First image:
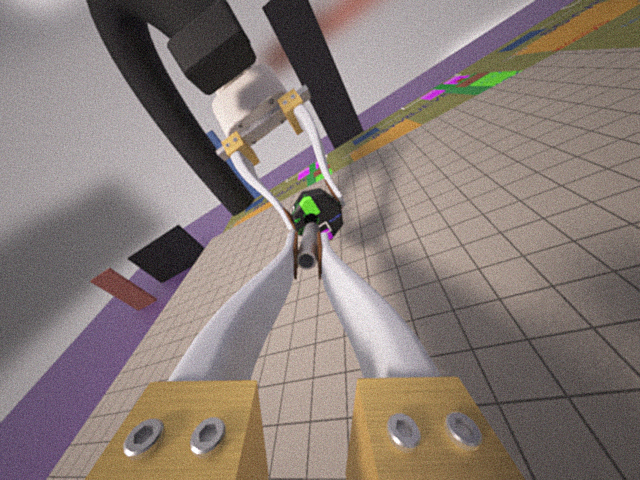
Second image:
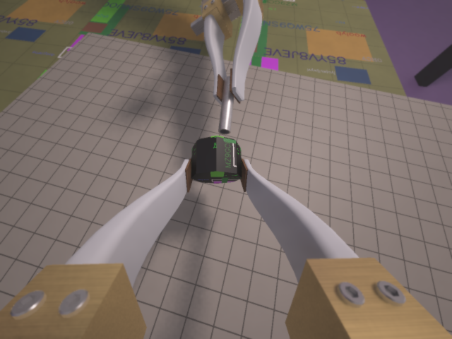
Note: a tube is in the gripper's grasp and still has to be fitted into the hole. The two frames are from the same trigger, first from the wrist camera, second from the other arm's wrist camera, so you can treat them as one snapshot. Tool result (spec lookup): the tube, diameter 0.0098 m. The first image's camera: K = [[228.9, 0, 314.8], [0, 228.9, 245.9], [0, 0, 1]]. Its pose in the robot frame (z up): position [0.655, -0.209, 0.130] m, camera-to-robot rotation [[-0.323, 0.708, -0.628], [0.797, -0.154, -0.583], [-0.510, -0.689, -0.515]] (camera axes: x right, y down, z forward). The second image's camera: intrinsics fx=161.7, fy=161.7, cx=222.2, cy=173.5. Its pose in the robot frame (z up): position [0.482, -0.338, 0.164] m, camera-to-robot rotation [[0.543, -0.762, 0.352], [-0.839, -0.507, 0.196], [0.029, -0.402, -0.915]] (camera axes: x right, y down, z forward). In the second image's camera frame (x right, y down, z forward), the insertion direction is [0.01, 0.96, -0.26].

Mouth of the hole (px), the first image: (311, 220)
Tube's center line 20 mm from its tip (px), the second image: (226, 108)
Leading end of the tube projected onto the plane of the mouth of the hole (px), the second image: (224, 145)

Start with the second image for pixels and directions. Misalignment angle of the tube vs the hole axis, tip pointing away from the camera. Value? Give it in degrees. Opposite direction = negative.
5

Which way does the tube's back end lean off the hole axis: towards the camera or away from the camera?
Towards
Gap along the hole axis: 12.0 mm
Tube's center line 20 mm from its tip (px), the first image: (310, 240)
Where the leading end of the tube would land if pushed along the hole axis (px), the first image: (310, 224)
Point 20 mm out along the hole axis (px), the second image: (222, 121)
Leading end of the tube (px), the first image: (312, 229)
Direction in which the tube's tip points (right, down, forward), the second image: [-0.11, 0.98, -0.18]
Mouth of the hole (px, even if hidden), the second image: (222, 144)
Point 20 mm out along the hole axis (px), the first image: (313, 229)
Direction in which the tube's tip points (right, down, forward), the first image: [0.05, -0.39, 0.92]

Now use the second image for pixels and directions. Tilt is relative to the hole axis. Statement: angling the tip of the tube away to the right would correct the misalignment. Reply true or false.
true
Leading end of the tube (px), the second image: (224, 131)

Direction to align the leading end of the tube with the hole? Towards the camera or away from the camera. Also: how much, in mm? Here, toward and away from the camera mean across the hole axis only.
2.3 mm towards

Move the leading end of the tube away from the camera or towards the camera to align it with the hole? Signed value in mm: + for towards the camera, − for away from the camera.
2.3

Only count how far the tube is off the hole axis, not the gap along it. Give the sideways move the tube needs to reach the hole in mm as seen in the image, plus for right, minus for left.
-1.7 mm

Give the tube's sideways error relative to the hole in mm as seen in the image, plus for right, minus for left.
+1.7 mm

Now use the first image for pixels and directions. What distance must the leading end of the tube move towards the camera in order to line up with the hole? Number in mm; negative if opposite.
2.7

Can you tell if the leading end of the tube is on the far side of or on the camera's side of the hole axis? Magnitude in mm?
2.7 mm to the far side
